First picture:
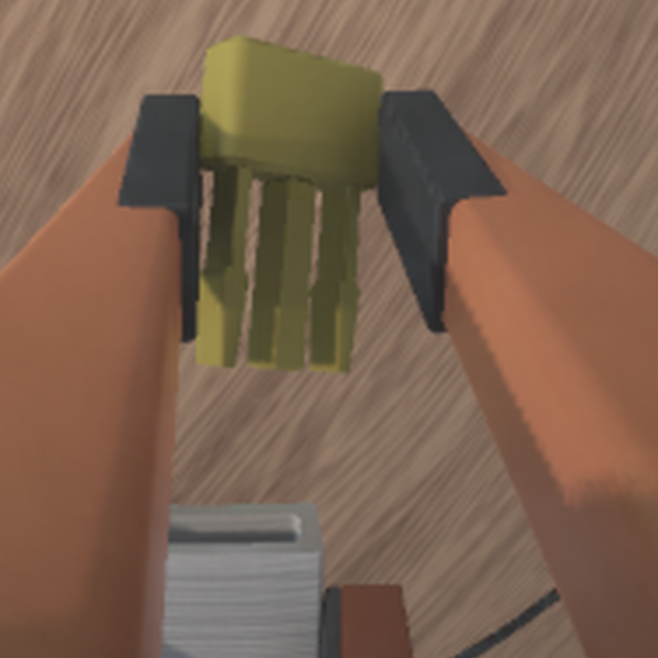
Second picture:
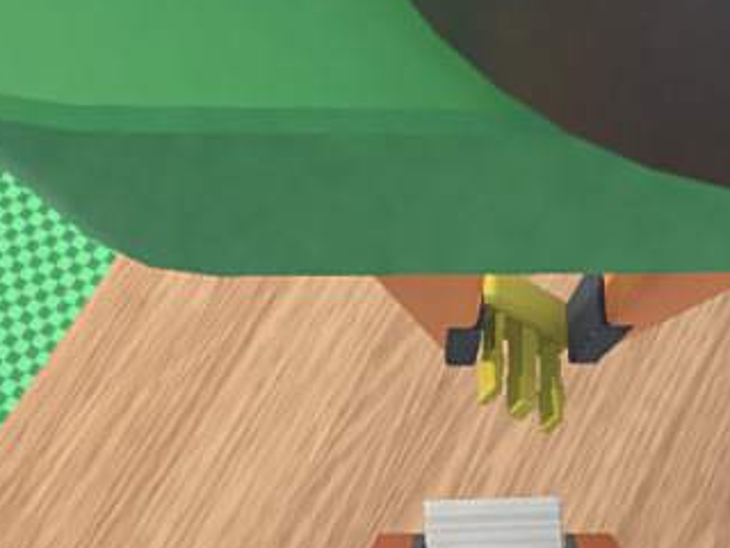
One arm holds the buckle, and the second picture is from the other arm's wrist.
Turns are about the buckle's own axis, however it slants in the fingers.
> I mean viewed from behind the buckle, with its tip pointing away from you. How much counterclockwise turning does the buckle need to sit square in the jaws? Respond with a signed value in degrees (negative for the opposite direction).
-32

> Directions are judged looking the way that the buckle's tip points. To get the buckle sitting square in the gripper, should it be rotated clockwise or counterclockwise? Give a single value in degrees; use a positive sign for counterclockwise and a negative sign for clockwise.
-32

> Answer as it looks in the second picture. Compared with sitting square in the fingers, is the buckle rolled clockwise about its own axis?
yes
